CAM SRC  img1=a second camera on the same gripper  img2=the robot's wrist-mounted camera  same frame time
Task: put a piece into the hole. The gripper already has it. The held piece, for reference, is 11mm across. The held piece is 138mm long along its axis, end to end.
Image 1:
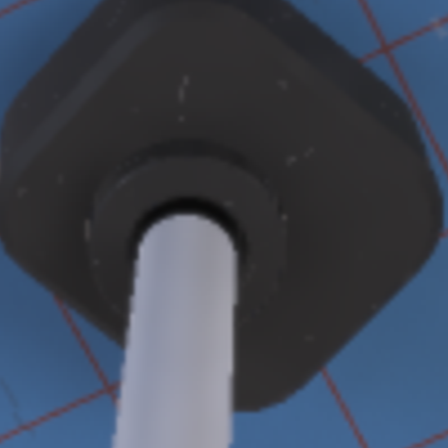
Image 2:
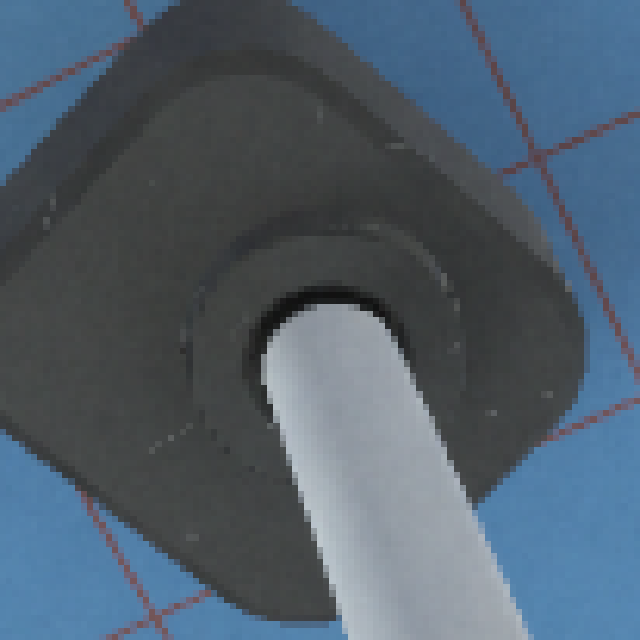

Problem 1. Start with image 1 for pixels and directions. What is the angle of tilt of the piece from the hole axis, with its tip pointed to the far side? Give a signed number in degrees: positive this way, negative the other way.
0.7
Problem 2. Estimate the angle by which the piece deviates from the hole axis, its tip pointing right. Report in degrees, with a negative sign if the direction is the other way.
3.9
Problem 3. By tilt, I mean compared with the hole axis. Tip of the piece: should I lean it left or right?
Left.
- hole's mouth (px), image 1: (187, 249)
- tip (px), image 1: (186, 259)
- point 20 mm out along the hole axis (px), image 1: (194, 326)
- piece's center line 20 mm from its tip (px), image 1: (180, 336)
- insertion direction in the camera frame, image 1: [0.02, -0.32, 0.95]
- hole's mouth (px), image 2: (327, 362)
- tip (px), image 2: (331, 367)
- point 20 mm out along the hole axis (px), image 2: (347, 458)
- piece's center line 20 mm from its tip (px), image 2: (370, 466)
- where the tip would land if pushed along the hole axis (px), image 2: (329, 358)
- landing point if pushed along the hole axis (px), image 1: (186, 252)
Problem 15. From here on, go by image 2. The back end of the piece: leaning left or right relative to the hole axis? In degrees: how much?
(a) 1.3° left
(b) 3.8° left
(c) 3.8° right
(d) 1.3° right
c
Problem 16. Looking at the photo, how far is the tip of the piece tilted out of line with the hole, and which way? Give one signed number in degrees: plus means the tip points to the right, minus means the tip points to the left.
-3.8°
